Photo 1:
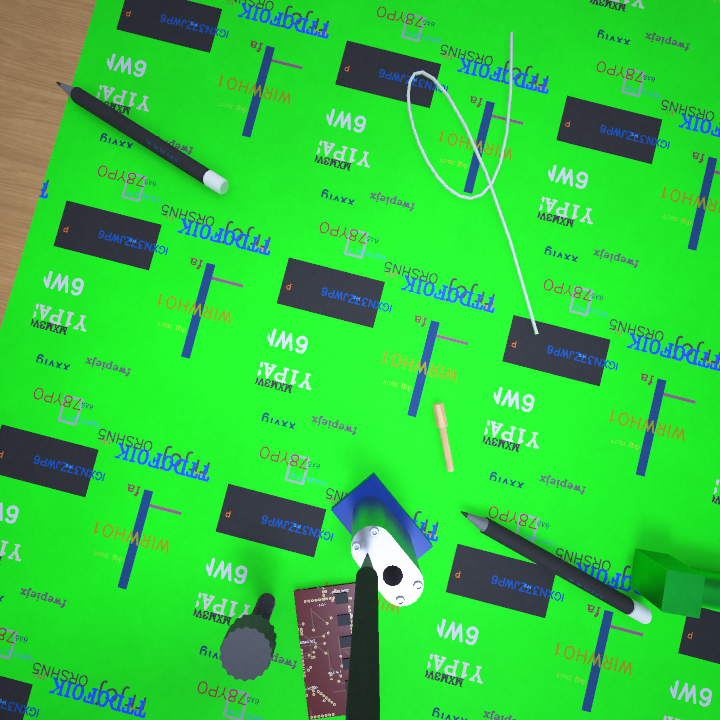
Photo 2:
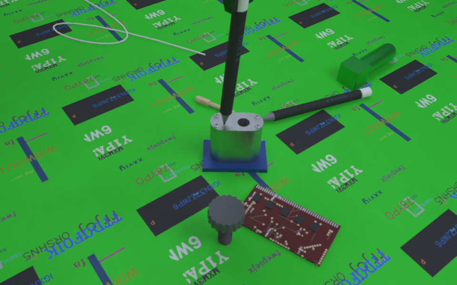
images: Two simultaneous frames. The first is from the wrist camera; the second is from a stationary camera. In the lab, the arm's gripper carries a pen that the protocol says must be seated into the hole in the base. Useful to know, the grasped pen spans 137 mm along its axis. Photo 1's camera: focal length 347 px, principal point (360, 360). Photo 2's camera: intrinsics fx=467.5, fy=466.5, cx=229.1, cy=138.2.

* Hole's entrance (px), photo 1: (392, 575)
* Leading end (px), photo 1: (367, 554)
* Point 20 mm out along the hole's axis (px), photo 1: (396, 600)
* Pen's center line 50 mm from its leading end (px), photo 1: (365, 635)
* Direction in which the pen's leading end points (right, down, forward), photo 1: [0.04, -0.07, 1.00]
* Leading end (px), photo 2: (224, 124)
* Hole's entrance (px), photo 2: (243, 122)
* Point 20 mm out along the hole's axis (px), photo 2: (244, 105)
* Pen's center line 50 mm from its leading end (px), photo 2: (229, 84)
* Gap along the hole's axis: 0.2 mm
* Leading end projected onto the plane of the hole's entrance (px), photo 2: (224, 124)
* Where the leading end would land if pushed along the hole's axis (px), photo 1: (367, 553)
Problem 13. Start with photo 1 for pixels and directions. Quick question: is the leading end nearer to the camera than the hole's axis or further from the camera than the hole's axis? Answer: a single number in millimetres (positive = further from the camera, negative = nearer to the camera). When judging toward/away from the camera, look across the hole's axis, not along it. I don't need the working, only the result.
-12.7
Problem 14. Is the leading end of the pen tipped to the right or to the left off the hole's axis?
Right
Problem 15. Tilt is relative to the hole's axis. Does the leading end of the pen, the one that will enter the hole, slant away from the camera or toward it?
toward
